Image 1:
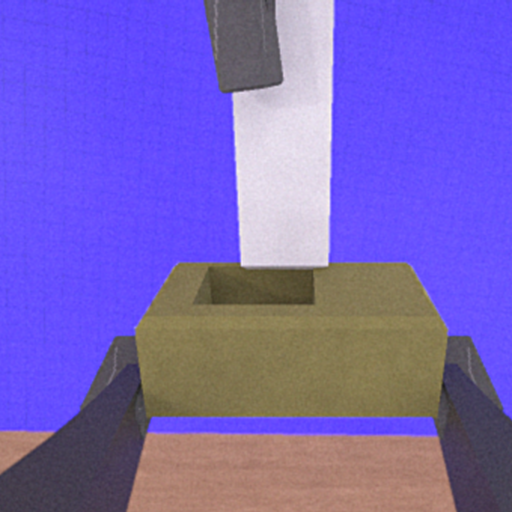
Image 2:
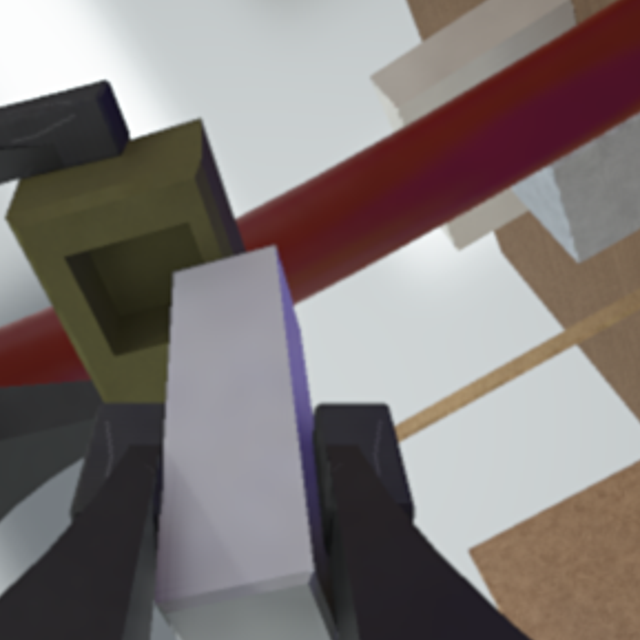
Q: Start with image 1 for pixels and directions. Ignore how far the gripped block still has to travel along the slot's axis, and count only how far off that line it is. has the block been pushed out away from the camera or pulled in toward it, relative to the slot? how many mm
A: pushed out away from the camera, 12.0 mm
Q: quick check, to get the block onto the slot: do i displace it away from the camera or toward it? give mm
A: toward the camera, 12.0 mm
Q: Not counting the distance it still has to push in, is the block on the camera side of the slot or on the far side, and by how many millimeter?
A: On the far side, 12.0 mm.
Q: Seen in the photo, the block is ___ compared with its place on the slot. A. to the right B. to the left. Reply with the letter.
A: A
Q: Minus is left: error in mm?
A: 4.9 mm
